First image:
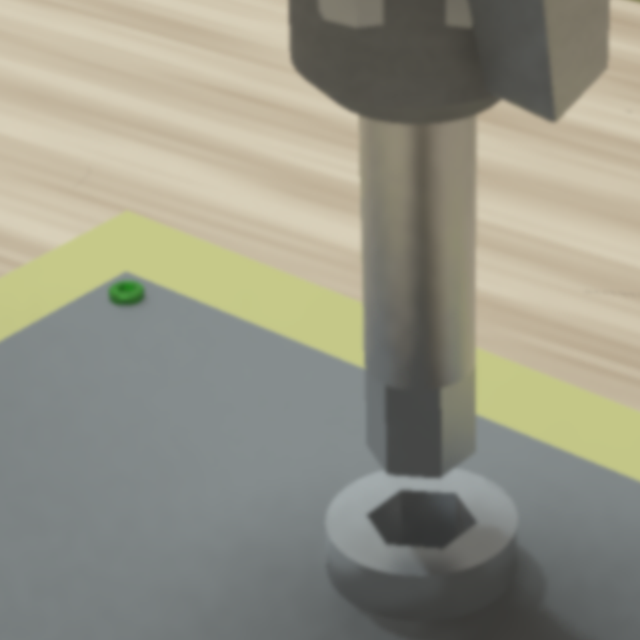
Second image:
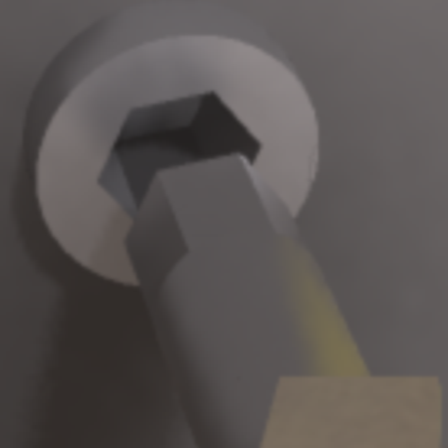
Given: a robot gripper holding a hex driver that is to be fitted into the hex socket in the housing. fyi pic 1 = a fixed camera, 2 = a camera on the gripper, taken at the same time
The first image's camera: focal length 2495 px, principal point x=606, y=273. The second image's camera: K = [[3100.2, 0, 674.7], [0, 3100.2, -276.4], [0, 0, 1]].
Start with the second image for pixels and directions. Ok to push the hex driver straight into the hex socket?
Yes. It's lined up and straight, so slide it straight in.
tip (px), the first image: x=421, y=454
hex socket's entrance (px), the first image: x=421, y=518
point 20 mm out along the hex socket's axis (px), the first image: x=420, y=332
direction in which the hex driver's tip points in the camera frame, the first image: [-0.03, 0.87, 0.49]
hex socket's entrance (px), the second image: x=180, y=163
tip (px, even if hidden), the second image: x=204, y=218
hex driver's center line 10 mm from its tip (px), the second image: x=240, y=306
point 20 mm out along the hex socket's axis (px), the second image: x=251, y=335
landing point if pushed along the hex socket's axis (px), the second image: x=180, y=161
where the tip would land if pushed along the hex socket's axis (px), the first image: x=421, y=518
